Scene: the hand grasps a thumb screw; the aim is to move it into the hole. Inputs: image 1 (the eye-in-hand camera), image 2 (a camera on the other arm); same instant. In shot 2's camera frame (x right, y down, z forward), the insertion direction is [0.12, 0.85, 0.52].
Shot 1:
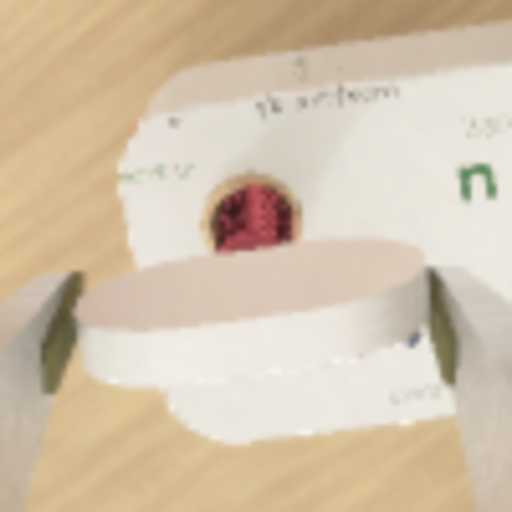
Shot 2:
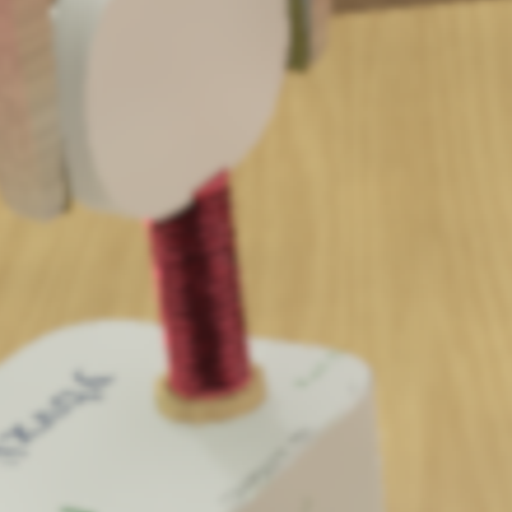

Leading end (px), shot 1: [256, 220]
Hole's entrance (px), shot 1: [251, 227]
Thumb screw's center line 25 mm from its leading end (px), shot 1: [253, 274]
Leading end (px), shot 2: [211, 379]
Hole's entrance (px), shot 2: [209, 379]
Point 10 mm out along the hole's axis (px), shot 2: [197, 299]
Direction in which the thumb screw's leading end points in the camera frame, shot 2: [0.10, 0.80, 0.59]
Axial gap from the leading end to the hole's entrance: 0.6 mm
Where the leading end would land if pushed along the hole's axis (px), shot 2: [211, 384]
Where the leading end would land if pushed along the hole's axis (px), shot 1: [257, 218]
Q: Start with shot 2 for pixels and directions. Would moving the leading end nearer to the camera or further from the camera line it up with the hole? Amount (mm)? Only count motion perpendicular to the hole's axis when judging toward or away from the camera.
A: 1.4 mm further
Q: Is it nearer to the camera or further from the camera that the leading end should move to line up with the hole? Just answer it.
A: Further
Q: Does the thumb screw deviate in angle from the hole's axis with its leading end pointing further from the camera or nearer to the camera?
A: Further
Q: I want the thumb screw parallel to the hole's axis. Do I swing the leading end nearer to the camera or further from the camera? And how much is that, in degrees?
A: 5.4° nearer
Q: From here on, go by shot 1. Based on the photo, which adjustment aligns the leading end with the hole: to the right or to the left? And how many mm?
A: 0.5 mm left
